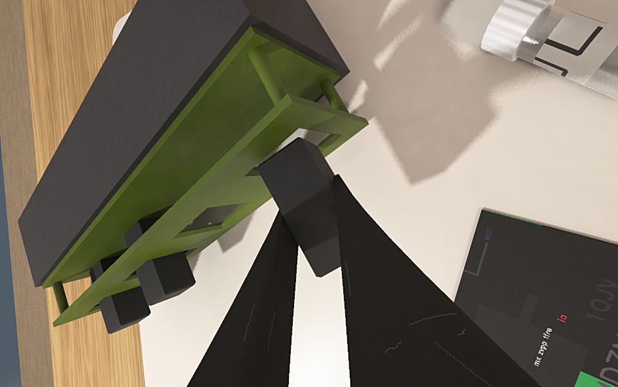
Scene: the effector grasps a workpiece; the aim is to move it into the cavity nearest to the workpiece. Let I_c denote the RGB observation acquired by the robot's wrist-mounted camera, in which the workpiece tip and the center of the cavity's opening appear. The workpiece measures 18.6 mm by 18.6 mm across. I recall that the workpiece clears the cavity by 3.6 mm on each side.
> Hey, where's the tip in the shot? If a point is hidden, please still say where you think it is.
[287, 154]
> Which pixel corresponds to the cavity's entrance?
[295, 154]
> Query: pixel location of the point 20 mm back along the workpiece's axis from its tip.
[315, 202]
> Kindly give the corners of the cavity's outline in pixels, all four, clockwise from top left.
[250, 173], [299, 131], [336, 137], [292, 172]
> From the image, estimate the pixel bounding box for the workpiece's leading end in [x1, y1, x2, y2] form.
[259, 137, 313, 169]
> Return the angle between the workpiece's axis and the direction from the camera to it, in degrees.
72
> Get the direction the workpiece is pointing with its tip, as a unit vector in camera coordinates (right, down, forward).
[-0.49, -0.85, 0.19]
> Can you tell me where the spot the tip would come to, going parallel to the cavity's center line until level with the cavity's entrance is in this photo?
[286, 152]
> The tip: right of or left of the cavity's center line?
Left
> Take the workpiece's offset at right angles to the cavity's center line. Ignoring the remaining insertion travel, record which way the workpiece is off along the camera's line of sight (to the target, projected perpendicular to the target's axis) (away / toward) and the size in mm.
Toward, 6.4 mm
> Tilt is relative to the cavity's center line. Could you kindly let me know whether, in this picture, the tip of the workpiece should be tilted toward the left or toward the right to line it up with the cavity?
The tip should be tilted toward the right.
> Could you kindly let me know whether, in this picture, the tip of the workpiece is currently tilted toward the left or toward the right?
The tip is tilted toward the left.
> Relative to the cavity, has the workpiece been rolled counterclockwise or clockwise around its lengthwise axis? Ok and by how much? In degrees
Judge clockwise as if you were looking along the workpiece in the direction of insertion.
15 degrees clockwise
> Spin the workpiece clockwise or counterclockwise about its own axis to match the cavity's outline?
Counterclockwise
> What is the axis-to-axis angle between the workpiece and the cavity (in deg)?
4
